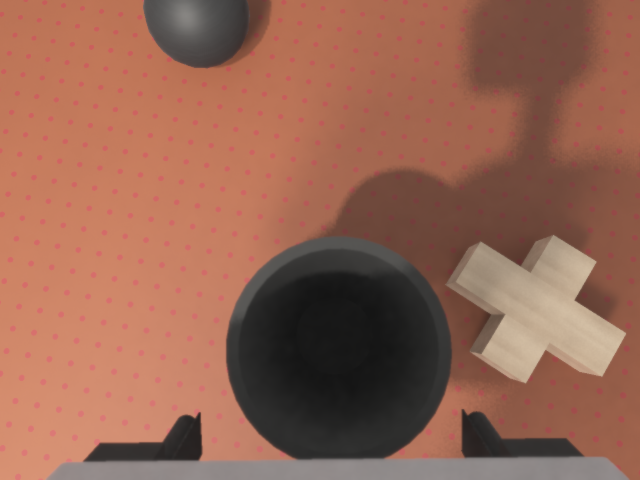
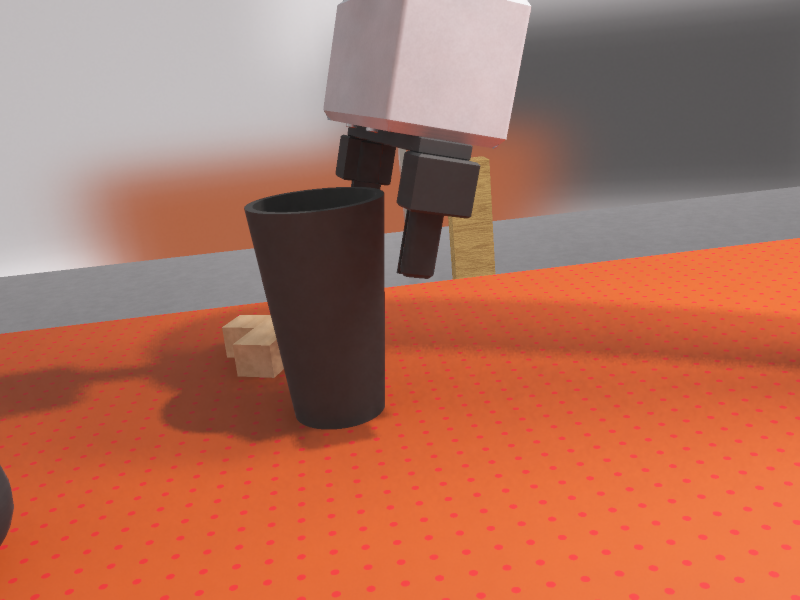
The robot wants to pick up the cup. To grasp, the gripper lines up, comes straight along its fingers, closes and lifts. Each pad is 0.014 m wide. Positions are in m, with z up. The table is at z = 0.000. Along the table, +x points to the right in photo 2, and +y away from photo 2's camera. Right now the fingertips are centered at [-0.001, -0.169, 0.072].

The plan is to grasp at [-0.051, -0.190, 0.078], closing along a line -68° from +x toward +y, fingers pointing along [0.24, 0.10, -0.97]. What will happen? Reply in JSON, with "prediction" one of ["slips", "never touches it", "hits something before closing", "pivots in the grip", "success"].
{"prediction": "slips"}
